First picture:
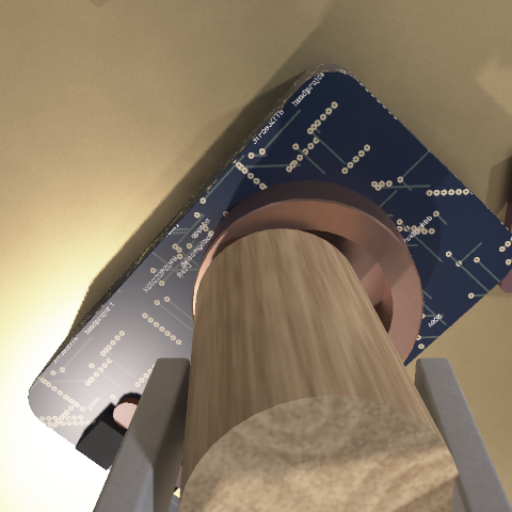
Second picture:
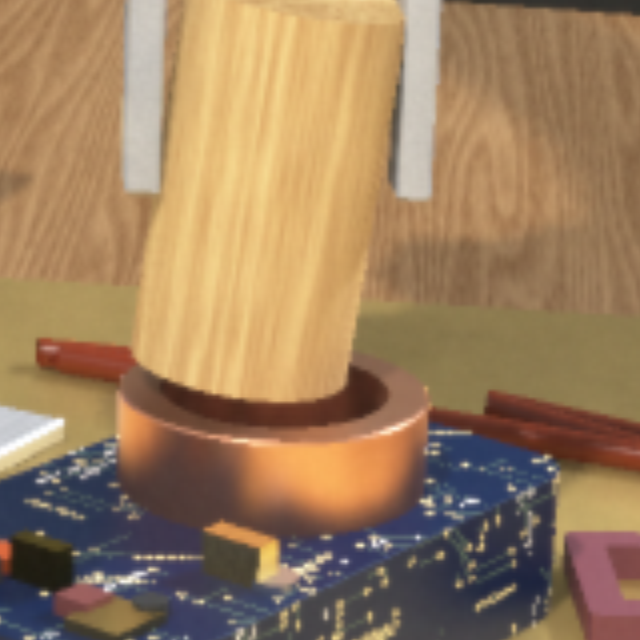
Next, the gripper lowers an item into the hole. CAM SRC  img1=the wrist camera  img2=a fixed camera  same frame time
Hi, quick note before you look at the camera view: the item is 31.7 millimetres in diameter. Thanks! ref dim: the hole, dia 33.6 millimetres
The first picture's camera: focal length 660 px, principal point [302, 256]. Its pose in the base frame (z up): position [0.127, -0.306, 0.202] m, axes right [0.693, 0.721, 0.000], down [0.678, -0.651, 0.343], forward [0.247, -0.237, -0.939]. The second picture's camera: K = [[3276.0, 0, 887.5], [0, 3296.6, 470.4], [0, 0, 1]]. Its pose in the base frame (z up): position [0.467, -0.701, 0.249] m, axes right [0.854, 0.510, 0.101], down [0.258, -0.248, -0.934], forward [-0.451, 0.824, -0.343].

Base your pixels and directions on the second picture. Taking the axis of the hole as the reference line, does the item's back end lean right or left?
Right

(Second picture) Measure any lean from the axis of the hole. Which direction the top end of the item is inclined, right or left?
It is inclined to the right.

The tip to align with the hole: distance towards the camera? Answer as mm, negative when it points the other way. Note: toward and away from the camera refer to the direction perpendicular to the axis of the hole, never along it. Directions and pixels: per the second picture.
1.6

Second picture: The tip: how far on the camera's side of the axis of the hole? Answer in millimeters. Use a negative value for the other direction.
-1.6

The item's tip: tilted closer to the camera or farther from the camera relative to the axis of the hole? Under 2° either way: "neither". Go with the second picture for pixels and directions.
neither

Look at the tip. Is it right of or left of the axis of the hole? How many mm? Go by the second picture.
5.5 mm left

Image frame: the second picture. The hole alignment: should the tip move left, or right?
Right
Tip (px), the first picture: [279, 308]
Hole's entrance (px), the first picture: [307, 311]
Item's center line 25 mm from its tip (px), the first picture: [293, 375]
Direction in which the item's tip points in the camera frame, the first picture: [-0.12, -0.34, 0.93]
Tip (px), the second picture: [238, 363]
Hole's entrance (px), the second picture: [275, 389]
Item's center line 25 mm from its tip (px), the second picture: [265, 201]
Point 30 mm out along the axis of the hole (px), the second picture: [283, 193]
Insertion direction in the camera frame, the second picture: [-0.10, 0.93, 0.34]
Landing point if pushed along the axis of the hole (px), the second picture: [238, 383]
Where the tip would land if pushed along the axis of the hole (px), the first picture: [280, 301]
